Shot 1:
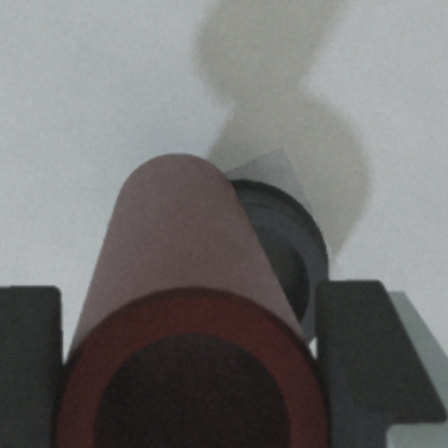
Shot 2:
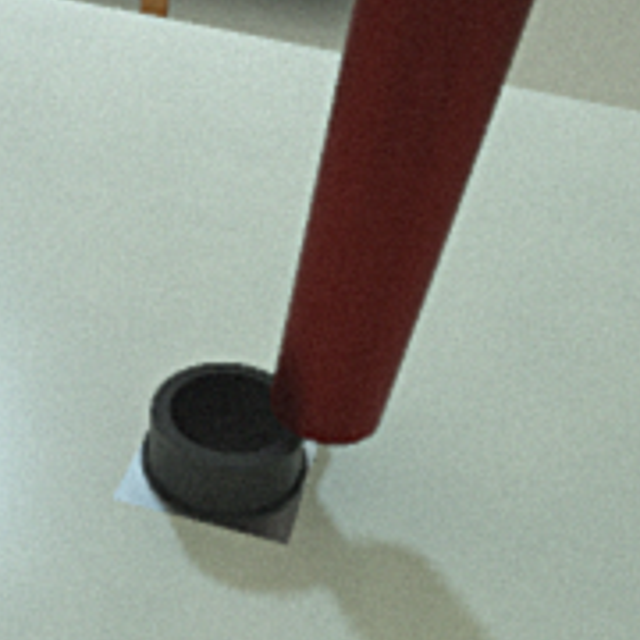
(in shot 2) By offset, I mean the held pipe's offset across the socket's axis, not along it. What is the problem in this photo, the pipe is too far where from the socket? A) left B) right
B
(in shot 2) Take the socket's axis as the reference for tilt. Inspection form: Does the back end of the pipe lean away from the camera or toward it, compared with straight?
The back end leans 3° toward the camera.
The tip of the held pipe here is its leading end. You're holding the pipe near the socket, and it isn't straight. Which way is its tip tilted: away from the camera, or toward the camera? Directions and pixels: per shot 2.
away
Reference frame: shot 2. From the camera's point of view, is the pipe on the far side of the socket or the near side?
The far side
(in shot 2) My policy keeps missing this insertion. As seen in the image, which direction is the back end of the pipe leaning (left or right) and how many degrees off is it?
Right, 2 degrees
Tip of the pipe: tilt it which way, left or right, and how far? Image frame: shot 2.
2° to the right
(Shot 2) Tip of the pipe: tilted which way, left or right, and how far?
2° to the left
